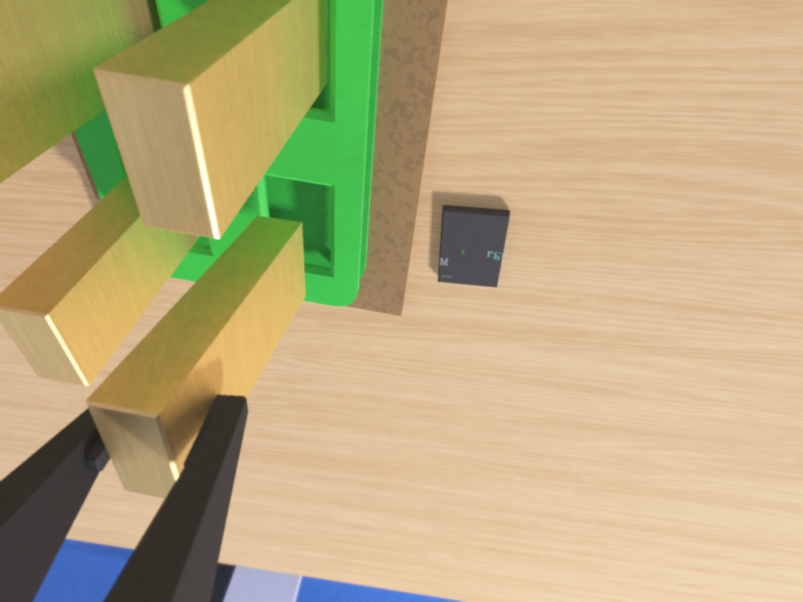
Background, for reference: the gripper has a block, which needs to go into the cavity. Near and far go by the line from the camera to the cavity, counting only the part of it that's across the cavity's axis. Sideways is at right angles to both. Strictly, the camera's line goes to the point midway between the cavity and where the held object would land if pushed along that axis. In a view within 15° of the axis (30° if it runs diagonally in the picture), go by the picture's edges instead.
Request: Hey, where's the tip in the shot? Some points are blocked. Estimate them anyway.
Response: (283, 256)
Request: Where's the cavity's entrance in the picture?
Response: (297, 228)
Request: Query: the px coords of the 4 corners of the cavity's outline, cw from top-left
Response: (261, 177), (329, 188), (329, 273), (270, 263)
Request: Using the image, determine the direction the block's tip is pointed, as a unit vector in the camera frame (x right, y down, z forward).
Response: [0.17, -0.57, 0.80]
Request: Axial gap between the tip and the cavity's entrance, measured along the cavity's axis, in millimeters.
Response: 13 mm
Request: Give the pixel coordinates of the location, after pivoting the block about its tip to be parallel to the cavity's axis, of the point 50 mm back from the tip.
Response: (219, 381)
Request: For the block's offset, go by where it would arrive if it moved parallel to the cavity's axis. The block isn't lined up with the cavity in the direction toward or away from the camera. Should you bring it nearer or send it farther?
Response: Nearer
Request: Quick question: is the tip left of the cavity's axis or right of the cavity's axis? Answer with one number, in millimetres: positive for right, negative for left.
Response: 0
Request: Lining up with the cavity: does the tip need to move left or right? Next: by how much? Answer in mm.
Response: 0 mm
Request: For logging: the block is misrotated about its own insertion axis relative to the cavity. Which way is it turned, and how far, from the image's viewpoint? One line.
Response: counterclockwise 3 degrees
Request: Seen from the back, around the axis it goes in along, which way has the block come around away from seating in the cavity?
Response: Counterclockwise
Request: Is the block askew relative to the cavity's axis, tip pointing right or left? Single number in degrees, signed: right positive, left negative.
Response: 5
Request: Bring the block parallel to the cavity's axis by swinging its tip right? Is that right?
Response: No
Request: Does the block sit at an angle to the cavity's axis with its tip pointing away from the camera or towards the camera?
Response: Away
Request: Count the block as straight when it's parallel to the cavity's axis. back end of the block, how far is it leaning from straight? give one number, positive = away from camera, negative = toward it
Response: -7°
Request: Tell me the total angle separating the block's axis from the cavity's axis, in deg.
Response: 8°
